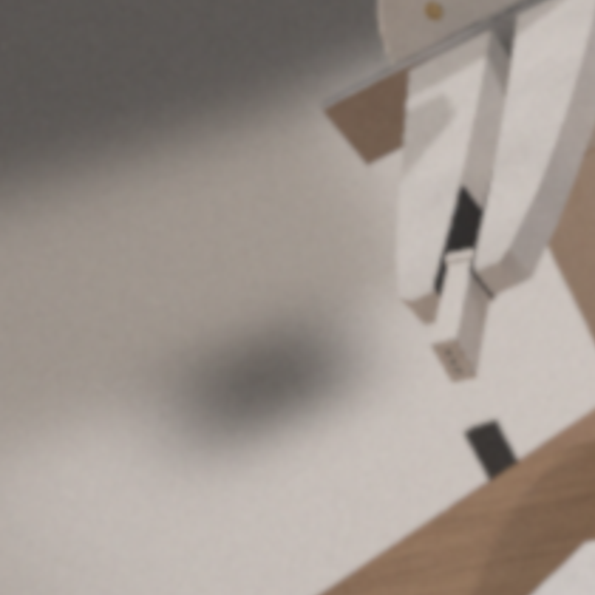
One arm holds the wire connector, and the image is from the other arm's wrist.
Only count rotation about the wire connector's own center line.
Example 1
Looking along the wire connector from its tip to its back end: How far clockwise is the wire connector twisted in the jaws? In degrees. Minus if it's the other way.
14
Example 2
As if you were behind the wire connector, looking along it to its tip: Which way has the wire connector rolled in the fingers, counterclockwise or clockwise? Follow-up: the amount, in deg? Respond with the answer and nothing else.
Counterclockwise, 14 deg
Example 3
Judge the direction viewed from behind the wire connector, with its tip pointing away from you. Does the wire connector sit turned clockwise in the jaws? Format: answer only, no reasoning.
No
